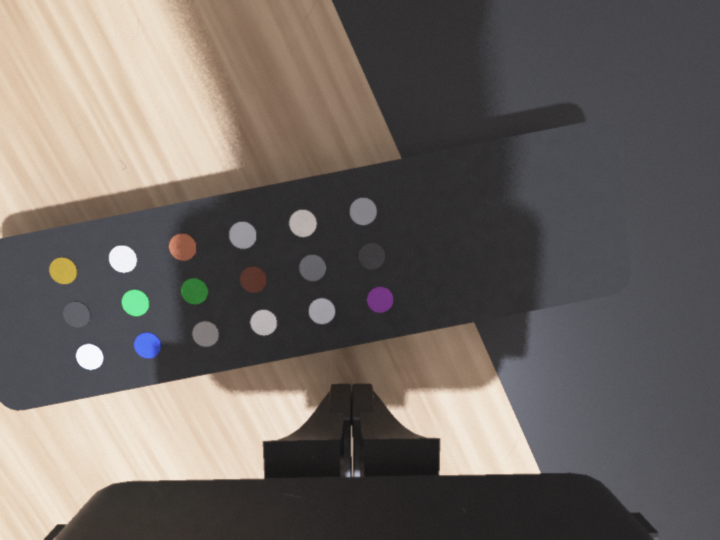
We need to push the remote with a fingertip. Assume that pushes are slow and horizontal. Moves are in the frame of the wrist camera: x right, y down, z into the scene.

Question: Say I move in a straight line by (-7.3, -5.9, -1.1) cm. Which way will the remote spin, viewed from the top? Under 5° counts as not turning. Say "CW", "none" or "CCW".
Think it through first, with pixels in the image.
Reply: The push goes from (351, 412) to (99, 222).
In the image, it goes mostly left.
The center of mass is at (301, 265).
The push's line passes below the center of mass.
Pushing left, below the center of mass, turns it clockwise.
Answer: CW

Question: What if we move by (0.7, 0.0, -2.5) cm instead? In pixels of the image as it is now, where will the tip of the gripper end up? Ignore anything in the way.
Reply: (377, 444)

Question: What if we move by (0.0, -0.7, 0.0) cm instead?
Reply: (351, 390)

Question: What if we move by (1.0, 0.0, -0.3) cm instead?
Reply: (383, 416)
